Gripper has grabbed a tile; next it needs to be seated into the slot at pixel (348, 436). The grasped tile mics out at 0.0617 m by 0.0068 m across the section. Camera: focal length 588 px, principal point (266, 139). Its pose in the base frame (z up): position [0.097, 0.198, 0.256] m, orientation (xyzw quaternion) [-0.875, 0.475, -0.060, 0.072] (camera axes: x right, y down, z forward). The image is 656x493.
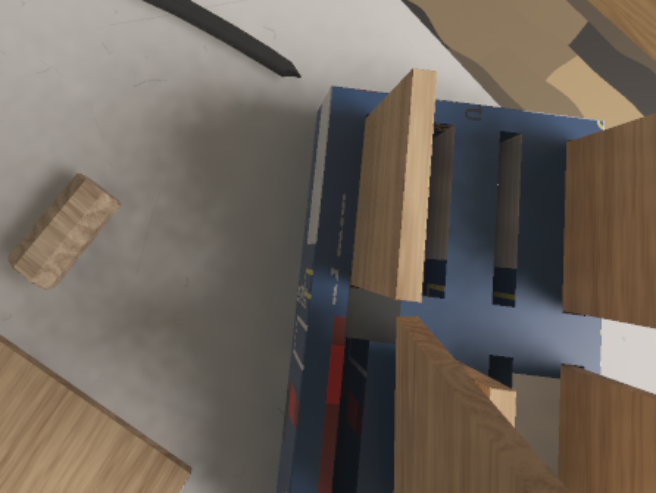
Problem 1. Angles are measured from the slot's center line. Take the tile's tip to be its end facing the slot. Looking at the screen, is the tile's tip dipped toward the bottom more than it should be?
No

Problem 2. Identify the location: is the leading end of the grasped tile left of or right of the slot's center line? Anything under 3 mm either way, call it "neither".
right

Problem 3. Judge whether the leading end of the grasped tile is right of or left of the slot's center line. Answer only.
right

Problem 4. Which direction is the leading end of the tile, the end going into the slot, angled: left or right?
right

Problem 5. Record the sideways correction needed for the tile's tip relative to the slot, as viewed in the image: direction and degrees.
Left, 2°

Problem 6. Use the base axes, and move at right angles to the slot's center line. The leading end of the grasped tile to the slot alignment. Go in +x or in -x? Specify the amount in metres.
-x, 0.018 m

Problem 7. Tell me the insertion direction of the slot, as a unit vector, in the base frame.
[0.00, 0.00, -1.00]

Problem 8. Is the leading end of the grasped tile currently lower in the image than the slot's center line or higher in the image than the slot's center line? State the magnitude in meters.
higher, 0.011 m

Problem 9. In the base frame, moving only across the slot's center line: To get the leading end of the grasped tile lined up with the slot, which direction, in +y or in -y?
+y

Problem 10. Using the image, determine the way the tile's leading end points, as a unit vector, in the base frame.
[0.17, 0.07, -0.98]

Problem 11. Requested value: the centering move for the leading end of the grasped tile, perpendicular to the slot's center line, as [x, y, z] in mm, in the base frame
[-17.5, 7.0, 0.0]

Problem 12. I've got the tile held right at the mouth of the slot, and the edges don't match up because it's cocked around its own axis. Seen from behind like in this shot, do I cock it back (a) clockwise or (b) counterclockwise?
a

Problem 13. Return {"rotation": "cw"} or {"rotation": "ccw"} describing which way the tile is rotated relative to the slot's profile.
{"rotation": "ccw"}

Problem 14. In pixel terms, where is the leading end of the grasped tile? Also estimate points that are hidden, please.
(405, 413)

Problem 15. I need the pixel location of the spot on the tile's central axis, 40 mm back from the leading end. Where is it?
(444, 489)

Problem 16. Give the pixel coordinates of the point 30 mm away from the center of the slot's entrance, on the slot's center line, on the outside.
(367, 468)

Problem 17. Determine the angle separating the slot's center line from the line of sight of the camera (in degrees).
19°

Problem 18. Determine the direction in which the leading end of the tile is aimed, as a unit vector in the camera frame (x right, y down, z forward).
[0.00, 0.00, 1.00]

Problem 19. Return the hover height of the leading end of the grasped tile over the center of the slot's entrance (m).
0.016 m

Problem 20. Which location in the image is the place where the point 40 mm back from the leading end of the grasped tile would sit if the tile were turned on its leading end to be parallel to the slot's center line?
(448, 458)

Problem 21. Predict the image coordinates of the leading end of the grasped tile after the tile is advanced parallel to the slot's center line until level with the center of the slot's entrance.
(392, 401)

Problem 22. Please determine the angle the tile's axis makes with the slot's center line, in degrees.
11°
